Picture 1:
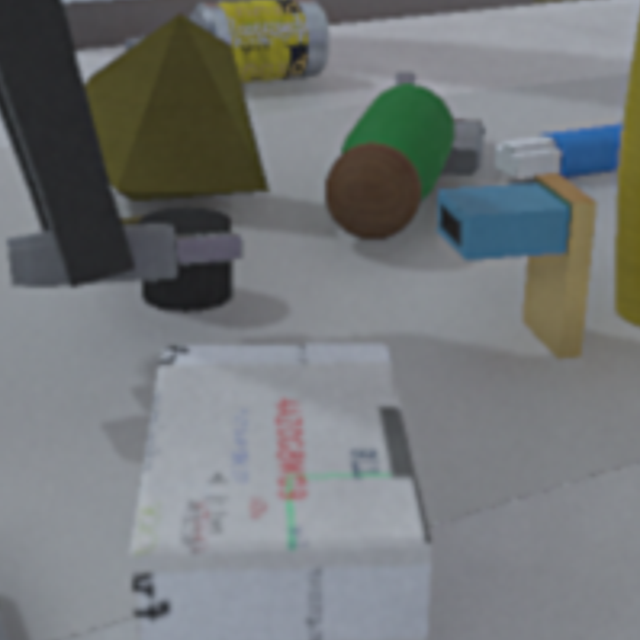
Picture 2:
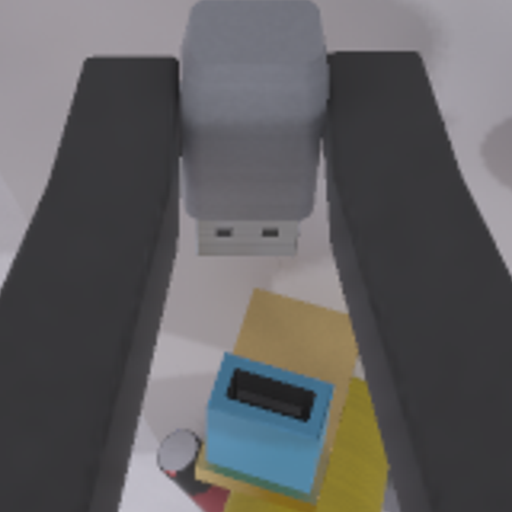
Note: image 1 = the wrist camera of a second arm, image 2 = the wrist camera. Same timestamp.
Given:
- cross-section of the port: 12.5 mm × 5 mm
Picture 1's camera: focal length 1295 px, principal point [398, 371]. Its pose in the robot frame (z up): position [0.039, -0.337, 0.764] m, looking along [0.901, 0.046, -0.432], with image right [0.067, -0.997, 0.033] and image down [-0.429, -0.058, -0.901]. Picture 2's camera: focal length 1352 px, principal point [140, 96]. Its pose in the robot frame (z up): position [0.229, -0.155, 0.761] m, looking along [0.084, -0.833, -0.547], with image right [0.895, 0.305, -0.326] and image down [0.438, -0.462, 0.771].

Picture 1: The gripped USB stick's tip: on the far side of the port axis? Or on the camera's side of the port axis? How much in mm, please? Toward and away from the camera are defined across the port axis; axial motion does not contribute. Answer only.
4.6 mm to the camera's side
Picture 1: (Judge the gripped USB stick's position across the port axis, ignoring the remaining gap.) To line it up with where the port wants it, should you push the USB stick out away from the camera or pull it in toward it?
Push out
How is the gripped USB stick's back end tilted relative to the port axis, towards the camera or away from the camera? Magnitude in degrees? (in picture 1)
0°
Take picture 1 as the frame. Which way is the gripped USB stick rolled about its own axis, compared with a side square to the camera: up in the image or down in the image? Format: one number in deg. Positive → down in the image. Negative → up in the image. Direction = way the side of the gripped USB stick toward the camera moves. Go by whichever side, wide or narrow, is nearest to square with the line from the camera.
3
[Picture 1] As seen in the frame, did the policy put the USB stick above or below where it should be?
Below
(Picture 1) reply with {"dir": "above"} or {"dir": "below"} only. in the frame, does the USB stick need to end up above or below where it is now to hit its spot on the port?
{"dir": "above"}
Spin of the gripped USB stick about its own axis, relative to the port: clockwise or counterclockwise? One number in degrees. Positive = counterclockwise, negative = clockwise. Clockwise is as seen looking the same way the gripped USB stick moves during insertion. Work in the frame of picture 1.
17
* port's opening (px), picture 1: [450, 224]
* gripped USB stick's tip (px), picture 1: [236, 245]
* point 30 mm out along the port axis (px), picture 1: [301, 235]
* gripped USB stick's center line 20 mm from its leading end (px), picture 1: [126, 253]
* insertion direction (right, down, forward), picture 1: [0.95, -0.10, 0.28]
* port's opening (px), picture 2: [270, 394]
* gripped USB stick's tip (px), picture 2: [245, 241]
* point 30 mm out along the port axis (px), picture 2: [279, 298]
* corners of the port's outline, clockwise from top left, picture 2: [234, 367], [317, 392], [308, 423], [224, 397]
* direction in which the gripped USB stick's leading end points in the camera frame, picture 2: [0.04, 0.59, 0.81]
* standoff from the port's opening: 43.4 mm
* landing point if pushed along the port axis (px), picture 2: [239, 390]
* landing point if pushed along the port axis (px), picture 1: [458, 228]
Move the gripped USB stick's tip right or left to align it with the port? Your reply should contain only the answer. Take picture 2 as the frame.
right
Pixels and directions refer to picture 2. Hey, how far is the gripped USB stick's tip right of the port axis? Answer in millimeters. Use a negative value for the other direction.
-4.7
